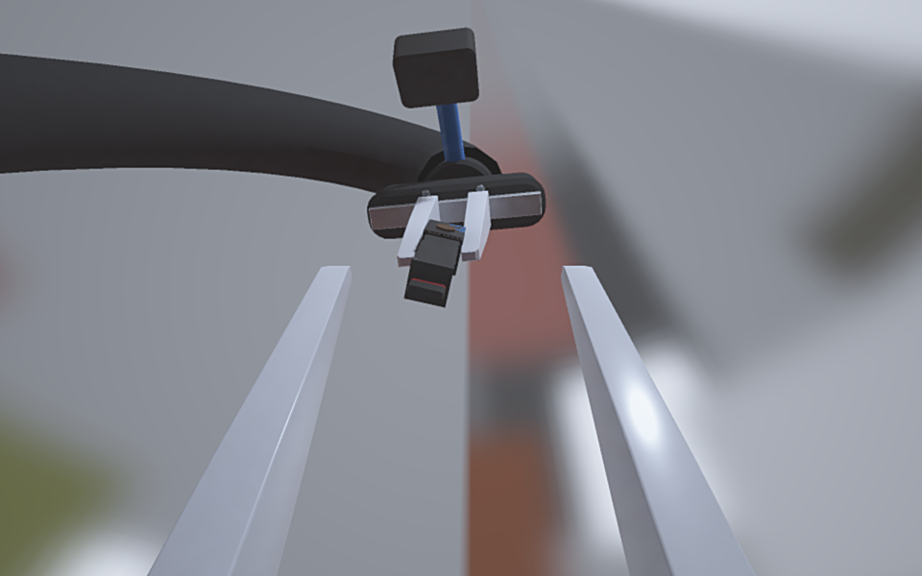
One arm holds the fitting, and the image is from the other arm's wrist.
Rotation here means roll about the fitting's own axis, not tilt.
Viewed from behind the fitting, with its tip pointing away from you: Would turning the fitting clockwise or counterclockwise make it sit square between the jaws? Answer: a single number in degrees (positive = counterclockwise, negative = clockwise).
-18.2
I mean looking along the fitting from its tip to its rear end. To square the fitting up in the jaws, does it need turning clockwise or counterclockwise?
Counterclockwise
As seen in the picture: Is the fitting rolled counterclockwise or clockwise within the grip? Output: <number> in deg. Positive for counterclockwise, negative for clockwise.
-18.2
